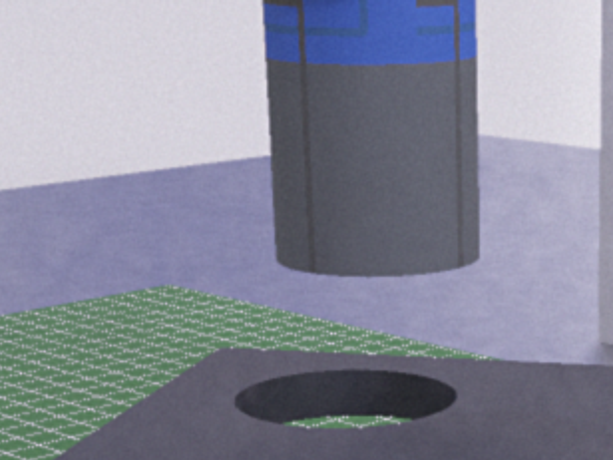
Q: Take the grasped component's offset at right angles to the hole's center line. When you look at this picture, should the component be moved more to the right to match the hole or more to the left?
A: left

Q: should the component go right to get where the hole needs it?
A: no
